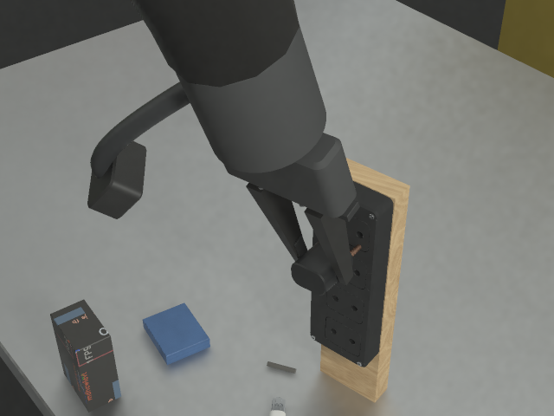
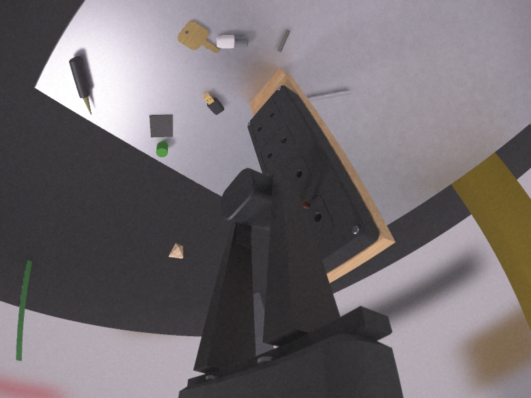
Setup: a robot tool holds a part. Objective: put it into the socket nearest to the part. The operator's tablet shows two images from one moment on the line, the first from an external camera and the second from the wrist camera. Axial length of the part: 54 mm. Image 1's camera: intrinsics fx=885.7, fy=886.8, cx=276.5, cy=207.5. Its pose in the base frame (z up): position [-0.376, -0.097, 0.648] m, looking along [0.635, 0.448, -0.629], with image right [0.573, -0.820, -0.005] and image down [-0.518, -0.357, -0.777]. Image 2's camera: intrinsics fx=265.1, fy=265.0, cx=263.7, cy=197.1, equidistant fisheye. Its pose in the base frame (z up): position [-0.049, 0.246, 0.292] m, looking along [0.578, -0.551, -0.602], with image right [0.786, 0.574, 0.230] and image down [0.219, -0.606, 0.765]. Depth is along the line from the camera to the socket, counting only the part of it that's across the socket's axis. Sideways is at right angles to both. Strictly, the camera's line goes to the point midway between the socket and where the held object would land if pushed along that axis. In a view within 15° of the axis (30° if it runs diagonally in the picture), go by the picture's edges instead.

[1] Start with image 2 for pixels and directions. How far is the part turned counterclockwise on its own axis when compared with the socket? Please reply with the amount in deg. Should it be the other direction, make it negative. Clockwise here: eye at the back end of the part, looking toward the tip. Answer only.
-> 3
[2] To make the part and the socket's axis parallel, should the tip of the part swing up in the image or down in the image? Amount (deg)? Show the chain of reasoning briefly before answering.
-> Tip at [299, 214]
50 mm back along its center line: [240, 195]
If it were straight, that would be at [240, 195]
The difference has a component of 0.0 px up in the image
At about 1.76 px/mm, that's 0.0 / 1.76 = 0.0 mm
Its back end leans asin(0.0 / 50) = 0° that way
=> 0 degrees
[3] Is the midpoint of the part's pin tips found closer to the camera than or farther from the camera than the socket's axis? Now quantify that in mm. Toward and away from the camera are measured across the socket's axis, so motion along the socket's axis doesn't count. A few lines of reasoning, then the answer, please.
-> Image 2: tip at [299, 214], socket at [307, 225]
Image 1: tip at [349, 241], socket at [349, 229]
Let g be the gap along the axis, d the offset away from image 2's camera, and s the offset downward in image 2
s ≈ -5.4 mm
In image 2 it looks 7.5 mm out along the axis: 0.66 g + 0.75 d + 0.02 s = 7.5
In image 1 it looks 6.9 mm across the axis (down is positive): 0.97 d + 0.25 s = 6.9
Solving: g = 1.9 mm, d = 8.5 mm
=> 8.5 mm farther
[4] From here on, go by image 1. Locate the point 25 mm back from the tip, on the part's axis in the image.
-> [330, 259]
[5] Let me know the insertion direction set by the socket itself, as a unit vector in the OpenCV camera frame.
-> [0.62, -0.50, 0.61]
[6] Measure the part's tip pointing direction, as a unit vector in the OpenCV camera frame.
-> [0.62, -0.50, 0.61]
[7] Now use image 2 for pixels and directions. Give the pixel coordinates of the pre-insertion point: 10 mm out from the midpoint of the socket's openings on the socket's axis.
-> [297, 222]
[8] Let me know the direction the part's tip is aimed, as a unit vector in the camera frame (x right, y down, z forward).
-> [0.75, 0.25, 0.61]
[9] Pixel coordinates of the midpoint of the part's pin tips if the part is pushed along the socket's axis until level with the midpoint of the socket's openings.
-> [301, 214]
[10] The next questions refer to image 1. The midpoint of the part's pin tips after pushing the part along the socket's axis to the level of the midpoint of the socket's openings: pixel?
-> [350, 240]
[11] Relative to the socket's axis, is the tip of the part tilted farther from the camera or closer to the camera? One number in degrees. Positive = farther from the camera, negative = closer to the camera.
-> 0
